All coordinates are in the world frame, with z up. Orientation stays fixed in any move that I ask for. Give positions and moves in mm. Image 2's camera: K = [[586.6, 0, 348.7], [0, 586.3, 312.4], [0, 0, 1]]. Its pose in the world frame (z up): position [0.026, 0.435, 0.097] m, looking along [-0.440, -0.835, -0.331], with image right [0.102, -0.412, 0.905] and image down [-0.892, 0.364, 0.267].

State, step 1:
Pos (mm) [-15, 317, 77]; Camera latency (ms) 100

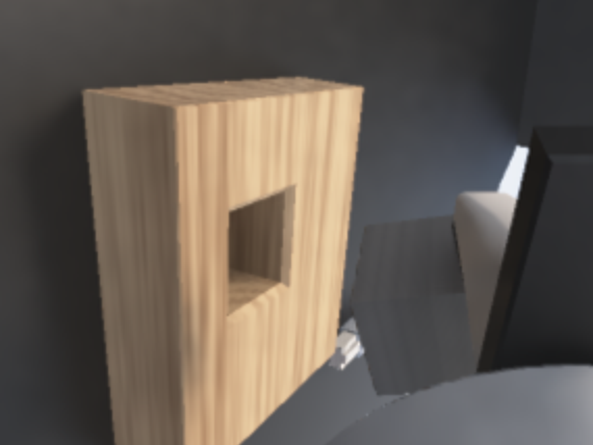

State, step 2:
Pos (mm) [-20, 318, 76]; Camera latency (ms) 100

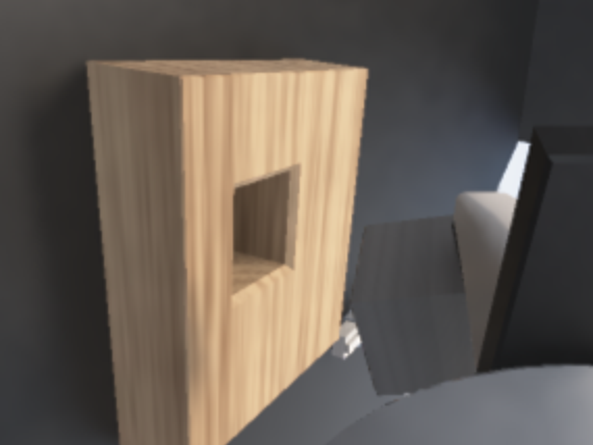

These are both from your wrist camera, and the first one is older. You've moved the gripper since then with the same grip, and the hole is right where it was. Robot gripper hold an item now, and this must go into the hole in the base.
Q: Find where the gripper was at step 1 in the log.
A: [-15, 317, 77]

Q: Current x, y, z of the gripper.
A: [-20, 318, 76]

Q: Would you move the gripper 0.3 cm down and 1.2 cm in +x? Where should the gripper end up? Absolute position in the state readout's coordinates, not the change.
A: [-8, 318, 73]
